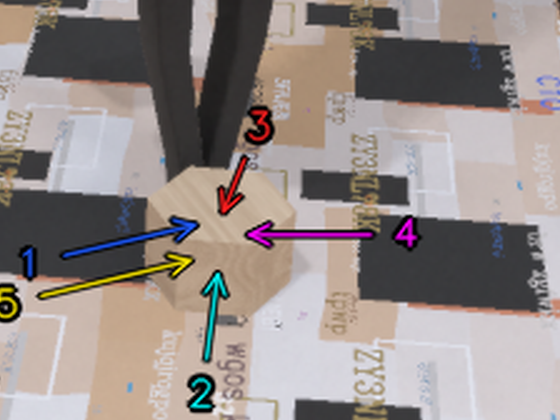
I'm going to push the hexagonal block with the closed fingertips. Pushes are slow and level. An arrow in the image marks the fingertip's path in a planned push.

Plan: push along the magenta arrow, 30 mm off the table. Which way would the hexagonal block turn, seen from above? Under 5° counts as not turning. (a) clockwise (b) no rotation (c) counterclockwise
a

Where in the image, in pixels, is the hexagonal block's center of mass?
(219, 240)
